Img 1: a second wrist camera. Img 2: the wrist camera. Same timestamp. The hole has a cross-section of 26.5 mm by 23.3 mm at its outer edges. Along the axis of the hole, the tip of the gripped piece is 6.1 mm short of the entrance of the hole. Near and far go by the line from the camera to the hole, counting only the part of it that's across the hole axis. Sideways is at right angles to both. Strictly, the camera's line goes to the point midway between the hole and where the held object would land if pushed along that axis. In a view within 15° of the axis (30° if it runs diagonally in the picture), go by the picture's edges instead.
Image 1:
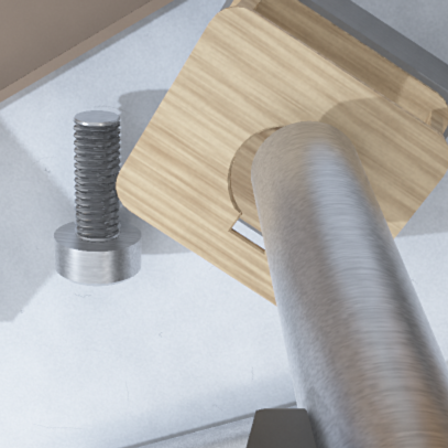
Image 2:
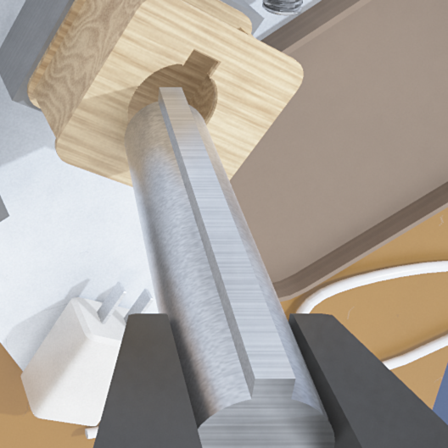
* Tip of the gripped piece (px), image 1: x=304, y=171
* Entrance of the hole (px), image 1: x=287, y=184
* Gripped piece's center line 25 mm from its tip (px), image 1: x=324, y=234
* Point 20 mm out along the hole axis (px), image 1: x=273, y=220
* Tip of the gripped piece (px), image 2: x=165, y=138
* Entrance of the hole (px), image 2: x=172, y=107
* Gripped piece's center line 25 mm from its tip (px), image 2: x=180, y=187
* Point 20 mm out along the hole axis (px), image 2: x=204, y=149
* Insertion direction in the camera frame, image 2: [-0.25, -0.60, 0.76]
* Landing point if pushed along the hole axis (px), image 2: x=156, y=126
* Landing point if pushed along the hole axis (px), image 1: x=308, y=161
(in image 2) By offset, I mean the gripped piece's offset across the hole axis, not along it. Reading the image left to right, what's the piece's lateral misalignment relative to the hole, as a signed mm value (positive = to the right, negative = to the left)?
-5.9 mm
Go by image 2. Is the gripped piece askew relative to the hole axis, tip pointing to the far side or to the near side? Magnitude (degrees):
14° to the far side
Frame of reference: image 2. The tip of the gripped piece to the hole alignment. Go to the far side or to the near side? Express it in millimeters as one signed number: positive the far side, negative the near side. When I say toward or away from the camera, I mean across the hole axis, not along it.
-1.8
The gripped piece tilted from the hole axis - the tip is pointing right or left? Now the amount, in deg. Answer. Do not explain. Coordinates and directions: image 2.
8° right
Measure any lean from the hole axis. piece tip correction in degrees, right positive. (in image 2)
-8
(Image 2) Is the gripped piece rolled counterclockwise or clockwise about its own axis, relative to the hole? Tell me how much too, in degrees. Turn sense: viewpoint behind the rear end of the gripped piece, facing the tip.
29° counterclockwise
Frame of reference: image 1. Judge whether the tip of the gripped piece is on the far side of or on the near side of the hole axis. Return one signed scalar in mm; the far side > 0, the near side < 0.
-5.7
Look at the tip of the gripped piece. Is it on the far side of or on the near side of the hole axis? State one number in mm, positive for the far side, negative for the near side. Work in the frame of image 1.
-5.7
